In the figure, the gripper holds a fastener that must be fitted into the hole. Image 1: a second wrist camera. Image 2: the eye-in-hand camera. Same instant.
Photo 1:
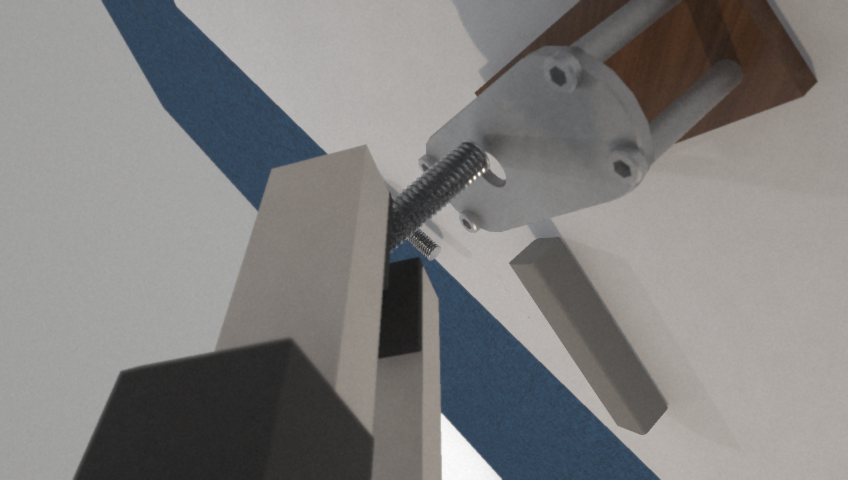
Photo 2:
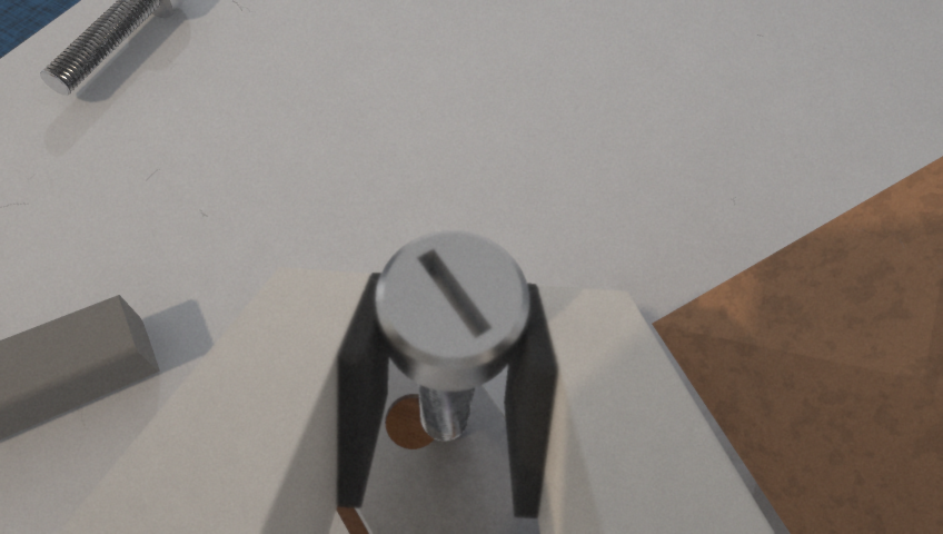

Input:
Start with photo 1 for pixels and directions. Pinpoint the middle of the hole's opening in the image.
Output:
x=489, y=169

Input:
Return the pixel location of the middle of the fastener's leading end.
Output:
x=476, y=154

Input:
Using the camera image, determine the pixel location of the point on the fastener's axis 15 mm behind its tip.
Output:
x=423, y=199

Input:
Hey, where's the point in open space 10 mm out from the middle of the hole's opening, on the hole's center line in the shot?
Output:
x=455, y=196

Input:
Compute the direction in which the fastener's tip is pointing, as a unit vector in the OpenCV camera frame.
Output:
[0.72, -0.62, 0.31]

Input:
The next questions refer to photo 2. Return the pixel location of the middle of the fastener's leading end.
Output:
x=444, y=417

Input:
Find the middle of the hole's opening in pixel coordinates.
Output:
x=413, y=421

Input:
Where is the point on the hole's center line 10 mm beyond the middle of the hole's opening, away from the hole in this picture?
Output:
x=413, y=403

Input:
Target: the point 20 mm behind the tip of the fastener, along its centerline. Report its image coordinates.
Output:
x=447, y=378

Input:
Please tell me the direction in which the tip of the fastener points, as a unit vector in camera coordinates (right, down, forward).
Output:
[-0.06, 0.48, 0.87]

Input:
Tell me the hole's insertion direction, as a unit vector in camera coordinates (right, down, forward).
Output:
[-0.09, 0.48, 0.87]

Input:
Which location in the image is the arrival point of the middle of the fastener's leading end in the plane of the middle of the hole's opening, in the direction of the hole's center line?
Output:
x=444, y=420

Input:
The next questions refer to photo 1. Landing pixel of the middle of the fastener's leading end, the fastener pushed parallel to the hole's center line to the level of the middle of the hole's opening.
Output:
x=483, y=149

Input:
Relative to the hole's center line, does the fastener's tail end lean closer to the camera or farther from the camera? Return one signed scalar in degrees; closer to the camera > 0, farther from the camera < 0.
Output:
-1

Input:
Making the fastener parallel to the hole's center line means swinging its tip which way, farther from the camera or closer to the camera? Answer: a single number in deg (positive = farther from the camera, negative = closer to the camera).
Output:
1

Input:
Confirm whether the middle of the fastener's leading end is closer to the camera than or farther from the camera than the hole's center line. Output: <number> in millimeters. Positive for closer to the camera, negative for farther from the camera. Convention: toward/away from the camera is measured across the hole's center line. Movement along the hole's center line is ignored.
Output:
3.1

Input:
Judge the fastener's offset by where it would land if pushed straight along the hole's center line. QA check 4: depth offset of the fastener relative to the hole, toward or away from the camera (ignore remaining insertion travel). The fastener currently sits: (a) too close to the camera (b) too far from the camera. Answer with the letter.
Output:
a

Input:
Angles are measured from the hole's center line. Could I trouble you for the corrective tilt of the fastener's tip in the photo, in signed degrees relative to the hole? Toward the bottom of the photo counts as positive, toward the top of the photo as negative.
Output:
+2°

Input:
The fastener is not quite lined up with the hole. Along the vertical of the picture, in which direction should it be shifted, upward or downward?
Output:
Downward

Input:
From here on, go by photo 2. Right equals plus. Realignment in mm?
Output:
-5.1 mm

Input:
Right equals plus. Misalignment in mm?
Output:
5.1 mm

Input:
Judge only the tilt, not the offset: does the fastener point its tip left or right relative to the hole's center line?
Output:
right
